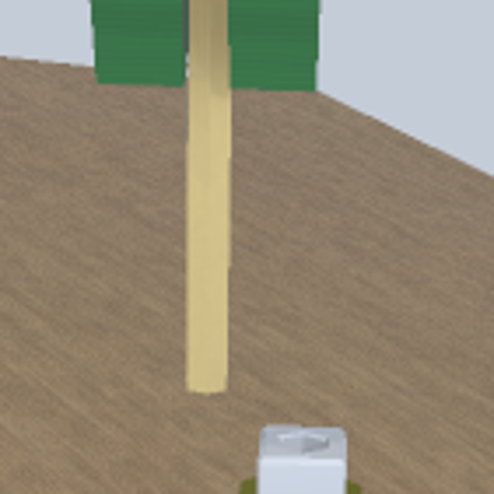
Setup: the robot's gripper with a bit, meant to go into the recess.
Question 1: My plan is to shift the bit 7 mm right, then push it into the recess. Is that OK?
Not yet. Roll the bit 5° clockwise, as seen from its tail end. Then make that move, and push it straight in.
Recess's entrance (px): (303, 441)
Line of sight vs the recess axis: 68°
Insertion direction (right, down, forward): [-0.03, 0.91, 0.41]
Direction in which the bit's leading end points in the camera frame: [-0.03, 0.91, 0.41]
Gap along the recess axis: 4 mm
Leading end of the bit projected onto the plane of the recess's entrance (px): (205, 438)
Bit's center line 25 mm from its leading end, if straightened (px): (210, 31)
